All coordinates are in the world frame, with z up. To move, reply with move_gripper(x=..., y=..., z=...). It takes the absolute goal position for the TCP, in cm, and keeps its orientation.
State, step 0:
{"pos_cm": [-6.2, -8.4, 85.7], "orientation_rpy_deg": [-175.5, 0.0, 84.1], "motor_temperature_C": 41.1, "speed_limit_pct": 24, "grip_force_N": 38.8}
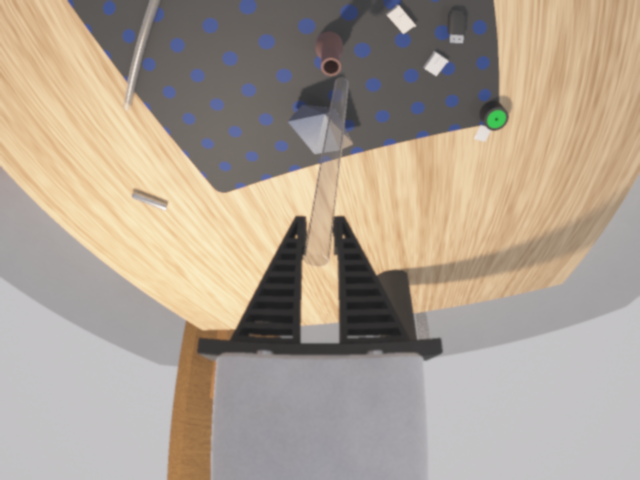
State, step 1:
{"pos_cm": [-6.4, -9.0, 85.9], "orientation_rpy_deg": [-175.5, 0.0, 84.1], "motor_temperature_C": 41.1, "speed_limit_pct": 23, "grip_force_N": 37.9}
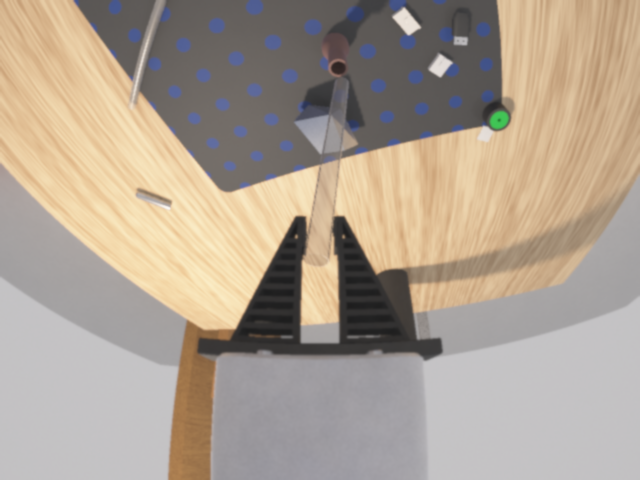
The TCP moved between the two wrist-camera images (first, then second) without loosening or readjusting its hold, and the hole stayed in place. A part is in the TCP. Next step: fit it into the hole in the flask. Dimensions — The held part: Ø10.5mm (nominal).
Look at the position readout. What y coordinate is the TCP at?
-9.0
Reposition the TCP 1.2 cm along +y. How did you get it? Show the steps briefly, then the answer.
Now at [-6.4, -9.0, 85.9]
Move by [0.0, 1.2, 0.0]
x: -6.4 + 0.0 = -6.4
y: -9.0 + 1.2 = -7.8
z: 85.9 + 0.0 = 85.9
Final answer: move_gripper(x=-6.4, y=-7.8, z=85.9)
